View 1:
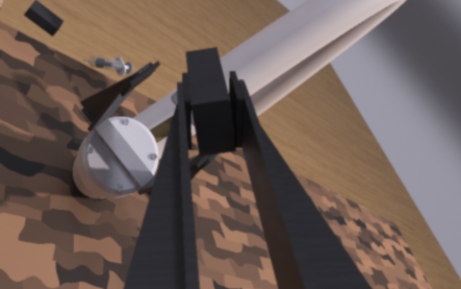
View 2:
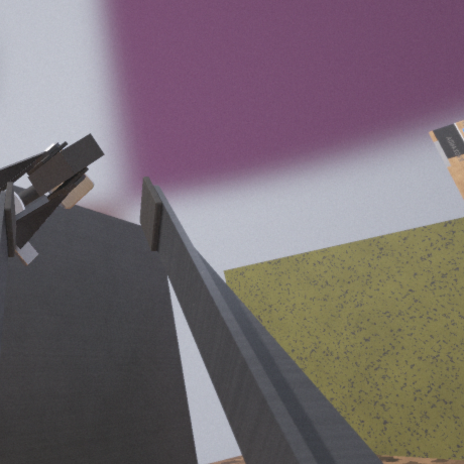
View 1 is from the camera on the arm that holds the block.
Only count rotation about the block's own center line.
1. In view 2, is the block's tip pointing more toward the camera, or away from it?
toward
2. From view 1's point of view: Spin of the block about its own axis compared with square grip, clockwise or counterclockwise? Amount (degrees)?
counterclockwise, 7°
